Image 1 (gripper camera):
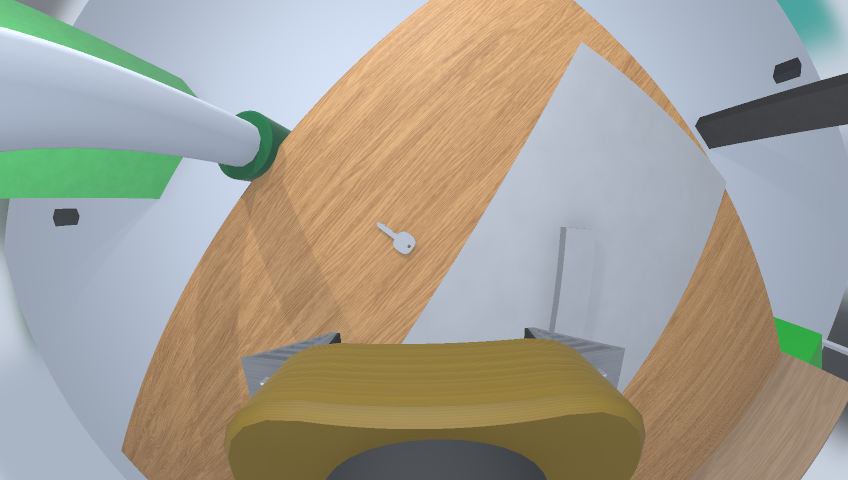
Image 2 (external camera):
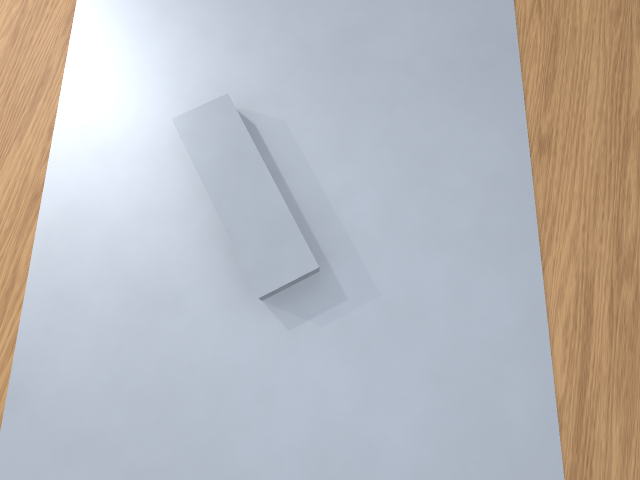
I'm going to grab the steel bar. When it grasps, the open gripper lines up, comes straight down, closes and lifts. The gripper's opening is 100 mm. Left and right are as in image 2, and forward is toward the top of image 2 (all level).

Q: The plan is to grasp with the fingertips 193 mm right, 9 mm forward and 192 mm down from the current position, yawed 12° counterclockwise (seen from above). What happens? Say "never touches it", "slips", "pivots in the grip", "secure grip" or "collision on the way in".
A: slips
